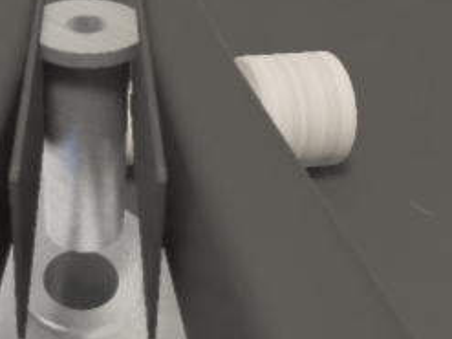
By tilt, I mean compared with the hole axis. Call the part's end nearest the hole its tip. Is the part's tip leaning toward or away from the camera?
It's leaning toward the camera.
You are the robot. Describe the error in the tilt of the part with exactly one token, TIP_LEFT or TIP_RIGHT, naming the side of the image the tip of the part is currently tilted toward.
TIP_RIGHT
